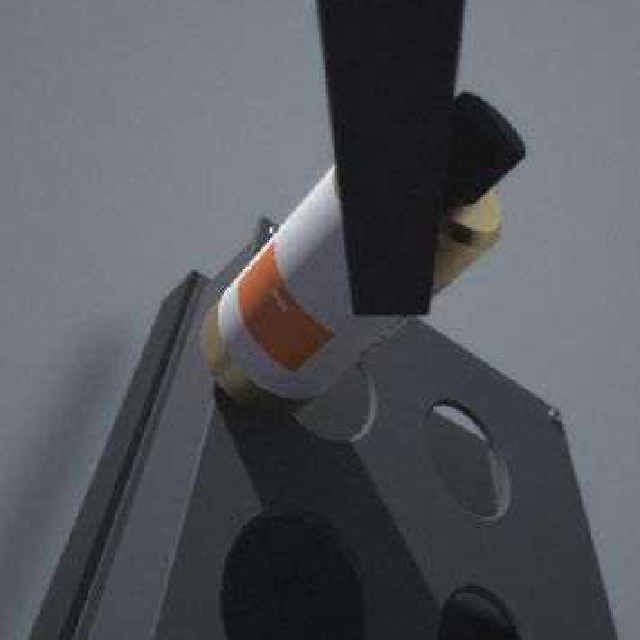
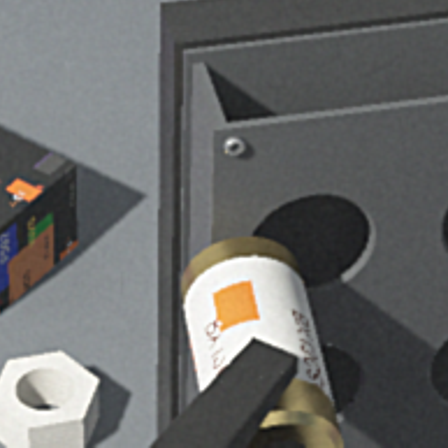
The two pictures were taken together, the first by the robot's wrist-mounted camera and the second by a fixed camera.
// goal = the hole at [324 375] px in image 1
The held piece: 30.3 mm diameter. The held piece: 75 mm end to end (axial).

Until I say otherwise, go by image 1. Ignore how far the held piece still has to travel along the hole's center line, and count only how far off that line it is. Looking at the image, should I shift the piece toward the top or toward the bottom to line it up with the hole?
Shift it toward the bottom of the image.
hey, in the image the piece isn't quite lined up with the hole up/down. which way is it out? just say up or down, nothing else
up
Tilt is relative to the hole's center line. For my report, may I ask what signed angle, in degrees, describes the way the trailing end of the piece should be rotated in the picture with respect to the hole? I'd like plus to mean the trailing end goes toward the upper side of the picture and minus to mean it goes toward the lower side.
-3°
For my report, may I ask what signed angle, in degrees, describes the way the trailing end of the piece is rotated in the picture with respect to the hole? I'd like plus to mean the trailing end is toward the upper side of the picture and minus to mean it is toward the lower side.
+3°
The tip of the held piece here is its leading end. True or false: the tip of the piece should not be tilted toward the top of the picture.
False
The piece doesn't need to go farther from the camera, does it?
Yes, it does.
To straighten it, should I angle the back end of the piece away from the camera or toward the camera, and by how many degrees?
Away from the camera, 4 degrees
